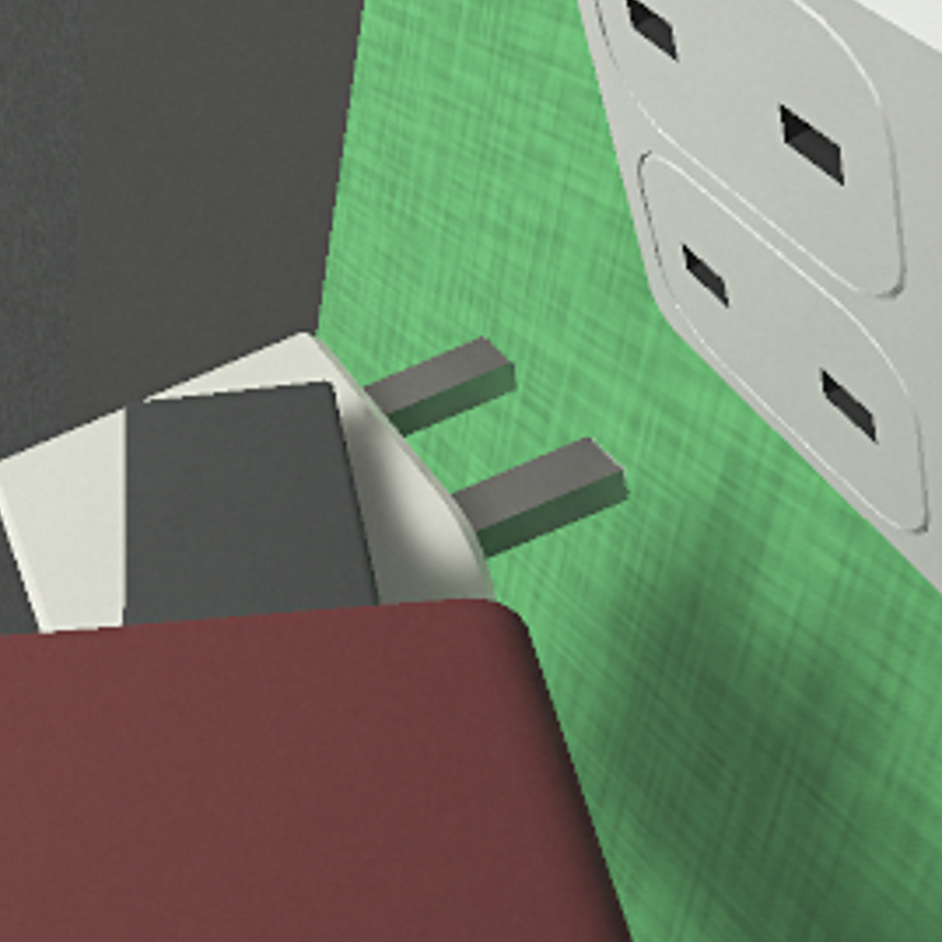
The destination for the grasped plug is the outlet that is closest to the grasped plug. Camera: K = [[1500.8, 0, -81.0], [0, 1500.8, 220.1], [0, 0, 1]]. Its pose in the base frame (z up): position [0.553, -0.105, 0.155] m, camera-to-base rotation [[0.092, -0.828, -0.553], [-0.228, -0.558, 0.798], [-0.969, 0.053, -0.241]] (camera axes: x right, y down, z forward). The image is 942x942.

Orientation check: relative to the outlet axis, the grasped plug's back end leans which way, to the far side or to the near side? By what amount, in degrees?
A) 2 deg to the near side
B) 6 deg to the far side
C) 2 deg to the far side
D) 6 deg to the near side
D
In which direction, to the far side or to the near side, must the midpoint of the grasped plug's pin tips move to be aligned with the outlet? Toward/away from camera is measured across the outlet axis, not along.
Near side
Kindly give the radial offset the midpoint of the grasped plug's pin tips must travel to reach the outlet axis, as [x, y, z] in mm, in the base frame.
[-0.3, -4.4, -0.2]
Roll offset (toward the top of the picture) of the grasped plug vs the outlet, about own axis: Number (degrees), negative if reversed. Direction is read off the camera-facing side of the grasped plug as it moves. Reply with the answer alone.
12
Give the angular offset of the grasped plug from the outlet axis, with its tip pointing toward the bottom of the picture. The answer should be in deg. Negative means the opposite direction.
5
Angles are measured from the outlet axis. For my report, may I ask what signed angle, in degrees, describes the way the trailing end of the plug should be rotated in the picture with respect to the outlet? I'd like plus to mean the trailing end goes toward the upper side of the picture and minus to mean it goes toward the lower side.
-5°
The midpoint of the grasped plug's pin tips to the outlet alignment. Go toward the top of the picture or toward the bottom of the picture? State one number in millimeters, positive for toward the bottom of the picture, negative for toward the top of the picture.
4
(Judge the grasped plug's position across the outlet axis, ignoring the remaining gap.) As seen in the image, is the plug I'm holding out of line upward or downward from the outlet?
upward
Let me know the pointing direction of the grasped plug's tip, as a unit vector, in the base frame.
[0.43, -0.01, -0.91]
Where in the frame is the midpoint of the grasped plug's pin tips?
[555, 409]
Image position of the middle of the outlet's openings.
[772, 336]
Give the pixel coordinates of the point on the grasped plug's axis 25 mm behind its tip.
[342, 499]
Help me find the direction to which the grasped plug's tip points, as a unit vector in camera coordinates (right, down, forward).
[0.92, -0.40, -0.02]
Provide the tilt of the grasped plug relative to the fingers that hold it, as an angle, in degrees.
74
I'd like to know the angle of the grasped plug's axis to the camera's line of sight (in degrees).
73
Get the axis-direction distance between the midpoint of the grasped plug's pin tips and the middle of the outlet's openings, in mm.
22
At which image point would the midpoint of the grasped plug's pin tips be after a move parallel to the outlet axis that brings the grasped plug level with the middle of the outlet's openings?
[744, 308]
